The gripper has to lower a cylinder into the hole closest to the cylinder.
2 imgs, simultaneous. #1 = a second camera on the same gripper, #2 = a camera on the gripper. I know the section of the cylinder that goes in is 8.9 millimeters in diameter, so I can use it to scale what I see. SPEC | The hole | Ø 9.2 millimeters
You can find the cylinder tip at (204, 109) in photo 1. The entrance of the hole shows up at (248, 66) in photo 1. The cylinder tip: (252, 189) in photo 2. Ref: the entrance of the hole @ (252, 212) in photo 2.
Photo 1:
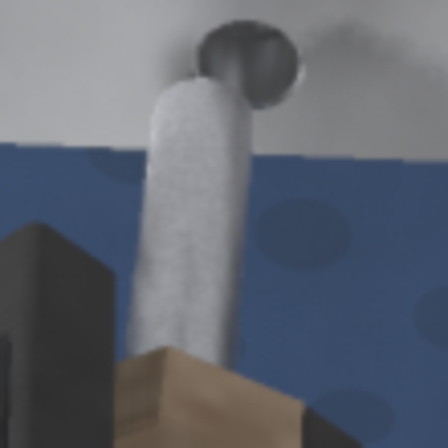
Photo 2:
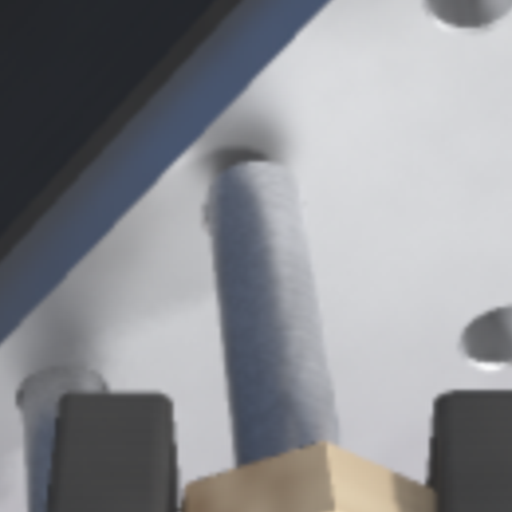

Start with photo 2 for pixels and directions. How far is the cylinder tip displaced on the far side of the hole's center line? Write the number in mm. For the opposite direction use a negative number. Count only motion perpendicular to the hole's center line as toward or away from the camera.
-5.1

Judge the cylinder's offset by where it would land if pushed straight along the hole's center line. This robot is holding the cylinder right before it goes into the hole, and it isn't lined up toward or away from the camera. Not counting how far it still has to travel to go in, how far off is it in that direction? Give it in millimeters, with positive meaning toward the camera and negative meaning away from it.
+5.1 mm

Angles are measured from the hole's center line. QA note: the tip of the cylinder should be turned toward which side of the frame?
Left
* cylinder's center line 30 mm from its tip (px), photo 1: (180, 358)
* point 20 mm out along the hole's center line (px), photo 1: (232, 216)
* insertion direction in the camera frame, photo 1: [0.17, -0.62, 0.76]
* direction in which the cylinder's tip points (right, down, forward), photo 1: [0.15, -0.64, 0.75]
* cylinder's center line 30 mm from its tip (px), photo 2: (286, 441)
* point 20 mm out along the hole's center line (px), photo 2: (280, 368)
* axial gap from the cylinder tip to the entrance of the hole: 2.2 mm
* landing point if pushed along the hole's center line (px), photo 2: (249, 173)
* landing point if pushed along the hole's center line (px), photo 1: (206, 94)

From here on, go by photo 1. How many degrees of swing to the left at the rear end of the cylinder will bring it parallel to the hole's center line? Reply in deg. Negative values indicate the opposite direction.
1

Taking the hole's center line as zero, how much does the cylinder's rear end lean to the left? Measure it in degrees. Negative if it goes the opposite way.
-1
